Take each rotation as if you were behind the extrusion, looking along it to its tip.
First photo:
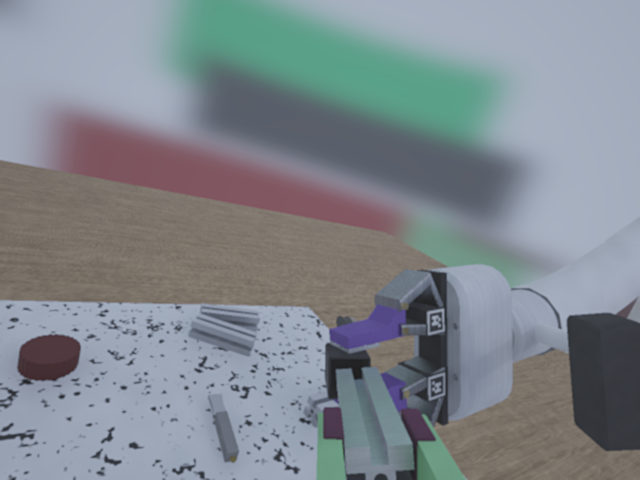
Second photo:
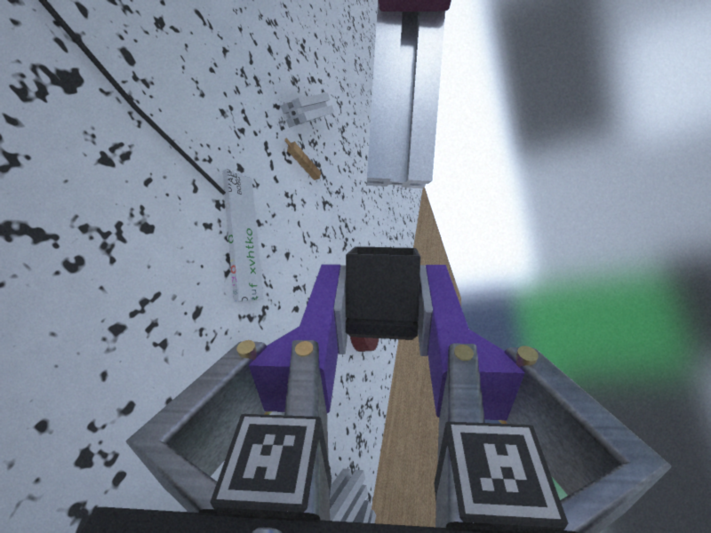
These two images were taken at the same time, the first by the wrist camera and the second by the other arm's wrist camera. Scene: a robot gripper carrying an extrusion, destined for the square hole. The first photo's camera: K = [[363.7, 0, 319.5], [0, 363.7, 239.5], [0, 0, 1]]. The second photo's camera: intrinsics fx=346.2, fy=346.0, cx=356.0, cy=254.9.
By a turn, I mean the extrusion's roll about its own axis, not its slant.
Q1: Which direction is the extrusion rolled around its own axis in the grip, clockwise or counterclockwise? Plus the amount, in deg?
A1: 4.9° counterclockwise
